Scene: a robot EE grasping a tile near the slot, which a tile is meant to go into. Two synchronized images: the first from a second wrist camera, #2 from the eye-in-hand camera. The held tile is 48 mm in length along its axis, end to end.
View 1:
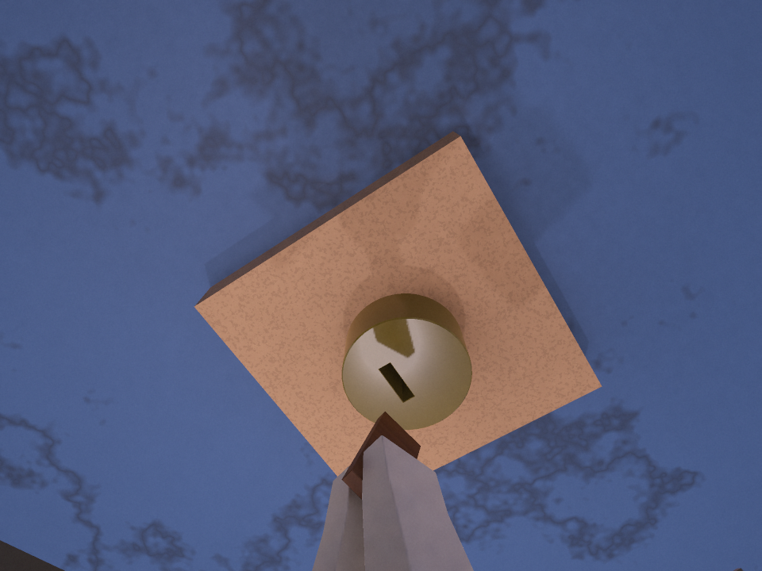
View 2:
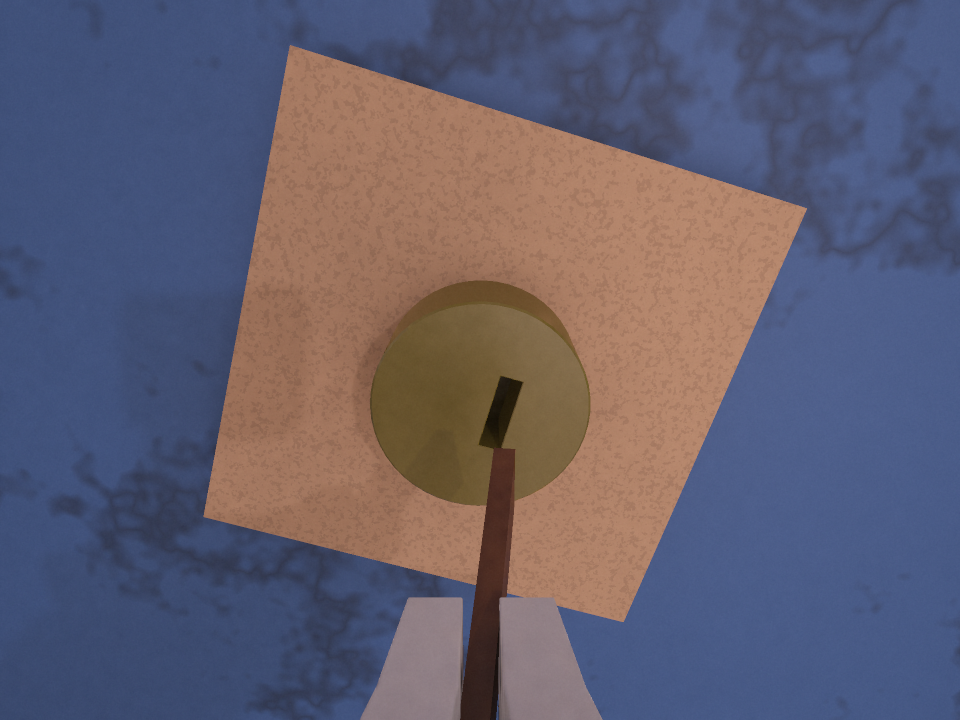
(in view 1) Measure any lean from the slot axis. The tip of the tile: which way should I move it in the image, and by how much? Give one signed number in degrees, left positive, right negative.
10°
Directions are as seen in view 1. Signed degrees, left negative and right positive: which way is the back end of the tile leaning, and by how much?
-10°
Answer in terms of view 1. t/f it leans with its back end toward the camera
true
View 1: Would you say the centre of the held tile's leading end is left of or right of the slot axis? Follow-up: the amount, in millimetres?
0.0 mm
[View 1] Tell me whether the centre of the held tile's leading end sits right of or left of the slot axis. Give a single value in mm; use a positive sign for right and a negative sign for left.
0.0
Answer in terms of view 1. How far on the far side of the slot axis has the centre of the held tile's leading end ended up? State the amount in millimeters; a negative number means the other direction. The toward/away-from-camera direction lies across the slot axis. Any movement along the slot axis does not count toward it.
0.1
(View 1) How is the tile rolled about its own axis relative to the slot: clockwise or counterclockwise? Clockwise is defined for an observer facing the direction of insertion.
Counterclockwise
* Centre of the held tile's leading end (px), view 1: (399, 432)
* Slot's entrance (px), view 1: (396, 382)
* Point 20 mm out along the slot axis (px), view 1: (398, 412)
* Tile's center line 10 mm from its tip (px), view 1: (394, 442)
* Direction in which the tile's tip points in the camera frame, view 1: [0.18, -0.06, 0.98]
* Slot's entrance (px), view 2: (500, 414)
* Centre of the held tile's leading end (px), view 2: (504, 478)
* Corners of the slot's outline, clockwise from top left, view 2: (500, 376), (522, 382), (499, 450), (478, 445)
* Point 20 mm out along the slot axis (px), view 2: (502, 452)
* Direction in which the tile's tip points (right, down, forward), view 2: [0.11, -0.61, 0.79]
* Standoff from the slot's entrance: 31.0 mm
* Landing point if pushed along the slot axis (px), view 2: (500, 414)
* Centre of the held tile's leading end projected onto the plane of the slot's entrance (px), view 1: (396, 383)
